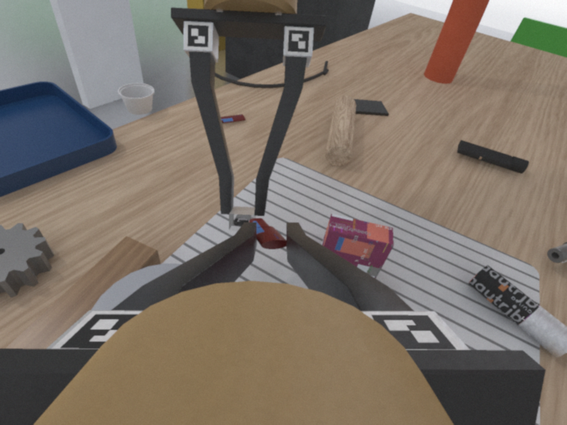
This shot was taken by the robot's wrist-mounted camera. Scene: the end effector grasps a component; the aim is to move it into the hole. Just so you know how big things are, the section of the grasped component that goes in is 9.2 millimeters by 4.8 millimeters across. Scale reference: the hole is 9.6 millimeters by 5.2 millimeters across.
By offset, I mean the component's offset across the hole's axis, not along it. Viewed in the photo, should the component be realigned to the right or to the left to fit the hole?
Left
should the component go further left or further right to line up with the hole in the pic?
further left
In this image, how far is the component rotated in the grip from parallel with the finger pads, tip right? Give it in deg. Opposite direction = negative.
-15
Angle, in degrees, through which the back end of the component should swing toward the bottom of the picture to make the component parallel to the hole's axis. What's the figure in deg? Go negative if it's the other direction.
0
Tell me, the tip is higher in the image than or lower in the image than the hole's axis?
higher
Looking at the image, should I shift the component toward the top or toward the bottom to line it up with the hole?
Shift it toward the bottom of the image.
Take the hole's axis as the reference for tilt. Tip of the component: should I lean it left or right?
Right.
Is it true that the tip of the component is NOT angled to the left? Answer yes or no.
no
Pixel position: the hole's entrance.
[241, 222]
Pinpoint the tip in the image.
[256, 221]
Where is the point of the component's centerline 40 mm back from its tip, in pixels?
[271, 240]
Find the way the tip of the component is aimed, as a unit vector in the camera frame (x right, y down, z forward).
[-0.25, -0.20, 0.95]
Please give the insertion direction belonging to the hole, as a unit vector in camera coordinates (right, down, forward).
[0.00, -0.20, 0.98]
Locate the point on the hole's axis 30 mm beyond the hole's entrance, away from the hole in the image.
[234, 236]
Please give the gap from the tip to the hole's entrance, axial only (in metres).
0.0020 m
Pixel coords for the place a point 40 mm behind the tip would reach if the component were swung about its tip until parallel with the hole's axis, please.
[251, 241]
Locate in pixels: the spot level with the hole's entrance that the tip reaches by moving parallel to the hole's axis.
[256, 221]
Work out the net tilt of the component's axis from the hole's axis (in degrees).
15°
